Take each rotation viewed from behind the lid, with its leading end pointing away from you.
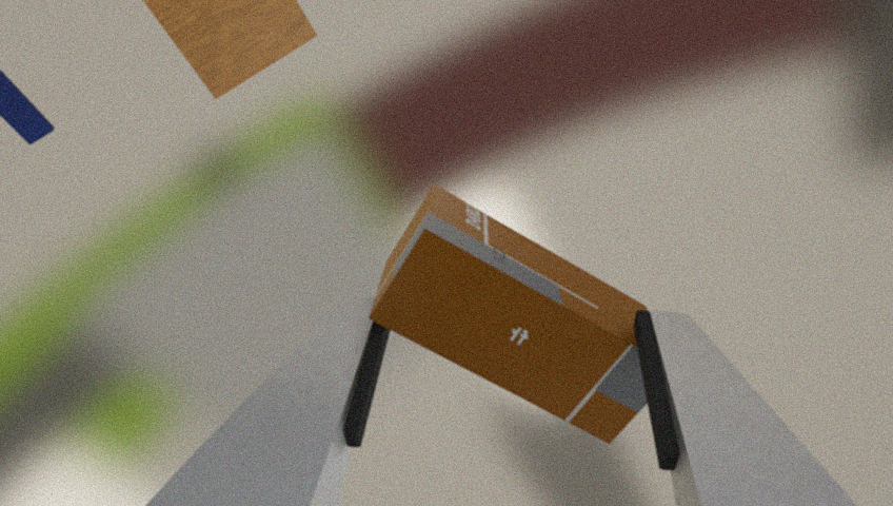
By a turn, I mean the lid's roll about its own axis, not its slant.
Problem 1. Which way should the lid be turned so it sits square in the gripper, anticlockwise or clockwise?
anticlockwise
